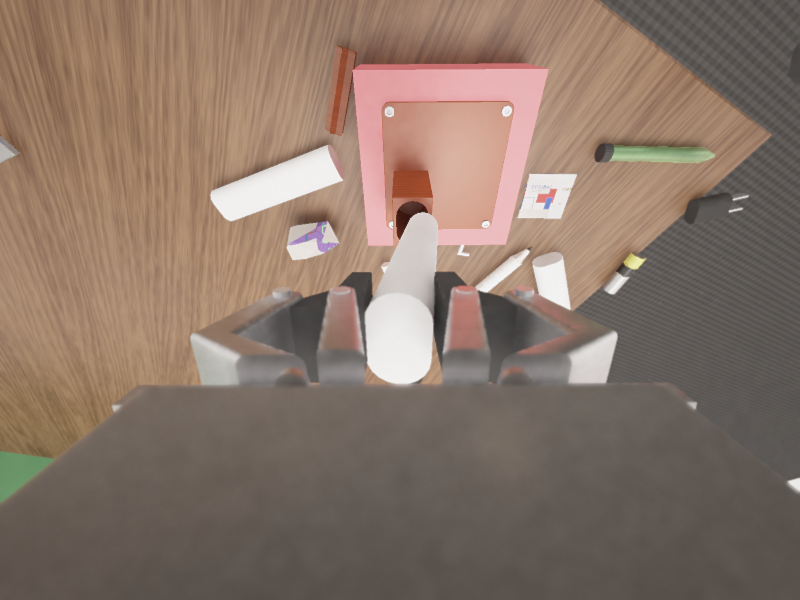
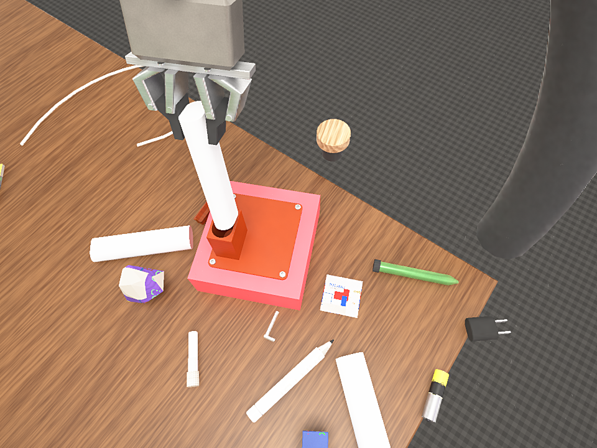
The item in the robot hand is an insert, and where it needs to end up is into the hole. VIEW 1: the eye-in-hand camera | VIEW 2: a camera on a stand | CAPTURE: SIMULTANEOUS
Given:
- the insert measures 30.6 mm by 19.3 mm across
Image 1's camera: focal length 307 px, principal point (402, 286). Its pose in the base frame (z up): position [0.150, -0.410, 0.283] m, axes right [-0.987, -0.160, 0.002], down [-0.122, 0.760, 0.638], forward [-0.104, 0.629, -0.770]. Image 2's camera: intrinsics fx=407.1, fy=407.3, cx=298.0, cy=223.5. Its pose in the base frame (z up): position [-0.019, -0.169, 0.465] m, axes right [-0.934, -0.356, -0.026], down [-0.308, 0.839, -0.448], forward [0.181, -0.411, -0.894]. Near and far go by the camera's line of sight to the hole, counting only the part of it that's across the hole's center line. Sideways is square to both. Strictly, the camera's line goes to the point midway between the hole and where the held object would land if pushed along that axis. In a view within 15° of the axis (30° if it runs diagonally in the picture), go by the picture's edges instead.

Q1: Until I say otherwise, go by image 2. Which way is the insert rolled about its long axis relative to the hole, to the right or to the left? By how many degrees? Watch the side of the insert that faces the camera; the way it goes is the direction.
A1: 0 deg
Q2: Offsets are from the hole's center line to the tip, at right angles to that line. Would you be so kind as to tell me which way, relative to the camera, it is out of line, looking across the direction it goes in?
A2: Toward the camera
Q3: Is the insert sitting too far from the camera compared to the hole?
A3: No
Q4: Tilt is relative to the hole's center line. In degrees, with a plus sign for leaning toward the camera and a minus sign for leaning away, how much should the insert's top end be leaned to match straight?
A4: +17°
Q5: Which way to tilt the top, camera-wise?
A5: Toward the camera.
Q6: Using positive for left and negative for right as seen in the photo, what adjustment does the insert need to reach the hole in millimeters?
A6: +4.4 mm
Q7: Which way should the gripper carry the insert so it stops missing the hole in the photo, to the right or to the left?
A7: It should carry it to the left.
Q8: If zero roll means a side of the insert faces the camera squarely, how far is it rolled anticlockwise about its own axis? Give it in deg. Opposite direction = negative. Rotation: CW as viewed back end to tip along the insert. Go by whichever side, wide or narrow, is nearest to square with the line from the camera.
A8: -31
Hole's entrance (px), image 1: (412, 224)
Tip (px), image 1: (422, 236)
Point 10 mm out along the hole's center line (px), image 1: (412, 231)
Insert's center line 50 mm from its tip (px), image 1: (416, 262)
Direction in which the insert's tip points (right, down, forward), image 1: [0.12, -0.40, 0.91]
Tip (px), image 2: (226, 218)
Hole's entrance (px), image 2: (223, 223)
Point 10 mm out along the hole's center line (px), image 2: (221, 218)
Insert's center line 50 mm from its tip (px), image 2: (214, 179)
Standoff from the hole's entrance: 14.6 mm
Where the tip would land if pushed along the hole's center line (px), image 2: (229, 225)
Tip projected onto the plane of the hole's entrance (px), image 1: (421, 225)
